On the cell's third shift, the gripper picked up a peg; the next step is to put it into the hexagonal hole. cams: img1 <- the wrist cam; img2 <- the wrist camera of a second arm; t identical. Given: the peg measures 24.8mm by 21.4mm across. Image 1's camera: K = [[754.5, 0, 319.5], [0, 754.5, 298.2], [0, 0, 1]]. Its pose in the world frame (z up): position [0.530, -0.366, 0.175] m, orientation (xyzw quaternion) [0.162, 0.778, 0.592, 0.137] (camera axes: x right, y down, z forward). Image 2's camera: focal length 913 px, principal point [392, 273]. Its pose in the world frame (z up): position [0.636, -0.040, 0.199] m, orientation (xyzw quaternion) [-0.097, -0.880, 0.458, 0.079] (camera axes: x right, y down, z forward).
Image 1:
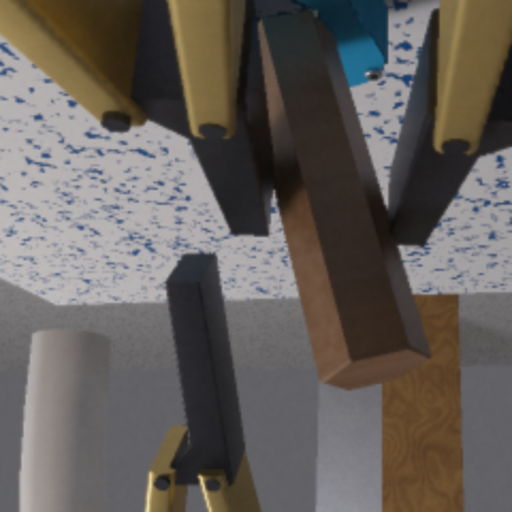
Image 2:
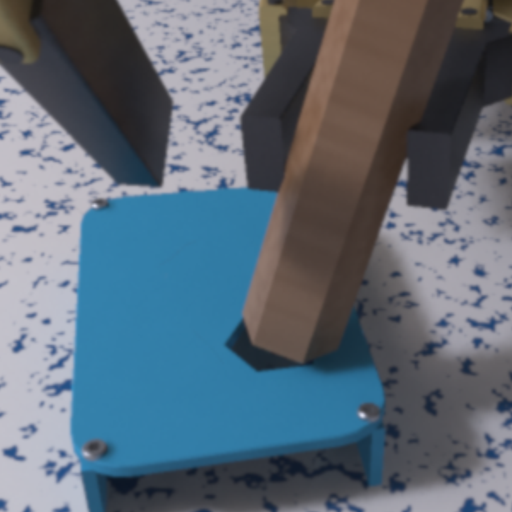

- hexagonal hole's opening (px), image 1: [273, 24]
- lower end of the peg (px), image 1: [287, 43]
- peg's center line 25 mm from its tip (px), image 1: [308, 120]
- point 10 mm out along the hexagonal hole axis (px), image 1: [272, 58]
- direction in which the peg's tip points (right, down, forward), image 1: [-0.23, -0.89, 0.39]
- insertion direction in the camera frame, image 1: [0.02, -0.96, 0.26]
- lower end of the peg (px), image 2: [289, 333]
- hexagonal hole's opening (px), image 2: [278, 338]
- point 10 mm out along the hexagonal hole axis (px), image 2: [277, 306]
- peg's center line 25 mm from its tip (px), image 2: [317, 246]
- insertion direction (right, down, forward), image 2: [-0.05, 0.82, 0.57]
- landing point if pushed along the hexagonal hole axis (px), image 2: [289, 346]
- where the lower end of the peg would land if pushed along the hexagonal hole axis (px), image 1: [287, 29]
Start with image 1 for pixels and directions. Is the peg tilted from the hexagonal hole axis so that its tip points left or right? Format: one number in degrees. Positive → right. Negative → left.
-14
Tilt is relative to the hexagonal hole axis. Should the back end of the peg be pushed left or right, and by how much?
Left, 14°
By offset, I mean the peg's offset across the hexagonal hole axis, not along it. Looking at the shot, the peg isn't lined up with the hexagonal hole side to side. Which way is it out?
Right
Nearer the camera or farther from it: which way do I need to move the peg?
Nearer the camera.
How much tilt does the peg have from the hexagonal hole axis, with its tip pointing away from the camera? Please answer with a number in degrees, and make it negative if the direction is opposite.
9
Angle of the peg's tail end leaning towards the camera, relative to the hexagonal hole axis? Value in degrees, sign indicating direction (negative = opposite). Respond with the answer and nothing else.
9
